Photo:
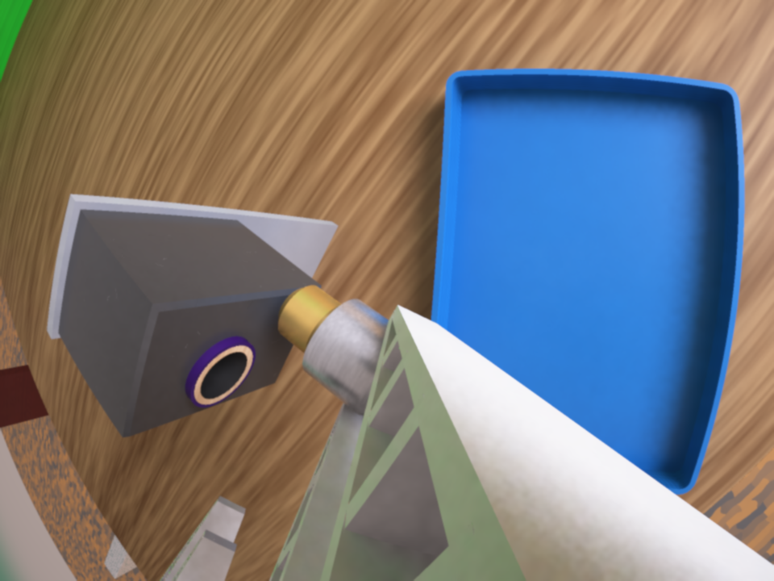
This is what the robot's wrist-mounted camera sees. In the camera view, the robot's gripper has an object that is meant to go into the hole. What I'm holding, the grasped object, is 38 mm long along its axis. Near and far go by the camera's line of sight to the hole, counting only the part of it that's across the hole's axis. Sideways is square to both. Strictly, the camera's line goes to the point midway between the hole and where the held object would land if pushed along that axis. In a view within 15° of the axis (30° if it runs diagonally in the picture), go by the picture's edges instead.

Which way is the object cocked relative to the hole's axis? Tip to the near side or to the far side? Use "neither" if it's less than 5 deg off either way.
neither
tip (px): (293, 306)
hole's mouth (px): (224, 375)
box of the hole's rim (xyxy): [200, 351, 247, 399]
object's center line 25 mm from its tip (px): (369, 363)
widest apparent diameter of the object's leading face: 41 px
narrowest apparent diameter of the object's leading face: 19 px
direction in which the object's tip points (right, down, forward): [-0.79, -0.53, 0.33]
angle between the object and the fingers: 62 deg
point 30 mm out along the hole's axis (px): (307, 455)
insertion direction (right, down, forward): [-0.77, -0.55, 0.32]
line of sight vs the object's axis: 62 deg
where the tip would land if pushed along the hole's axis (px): (286, 300)
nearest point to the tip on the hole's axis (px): (230, 382)
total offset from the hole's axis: 26 mm
